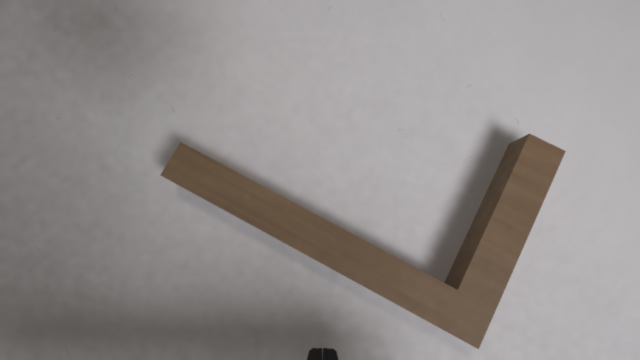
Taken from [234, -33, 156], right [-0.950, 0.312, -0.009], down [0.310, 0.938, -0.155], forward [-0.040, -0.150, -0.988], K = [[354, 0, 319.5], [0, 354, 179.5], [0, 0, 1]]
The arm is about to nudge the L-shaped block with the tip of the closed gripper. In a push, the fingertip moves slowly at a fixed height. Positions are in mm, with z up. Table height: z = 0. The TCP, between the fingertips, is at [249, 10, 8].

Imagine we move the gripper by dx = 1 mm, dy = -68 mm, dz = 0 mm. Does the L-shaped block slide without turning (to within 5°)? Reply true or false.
false
